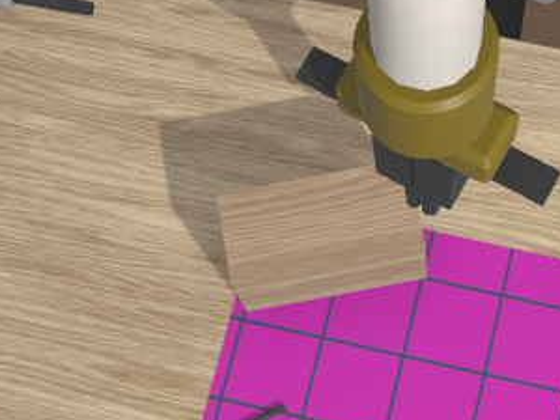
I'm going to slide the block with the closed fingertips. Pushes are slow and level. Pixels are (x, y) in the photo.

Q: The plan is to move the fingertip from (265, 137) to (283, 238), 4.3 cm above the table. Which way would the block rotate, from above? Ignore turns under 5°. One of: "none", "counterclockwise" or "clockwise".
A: counterclockwise
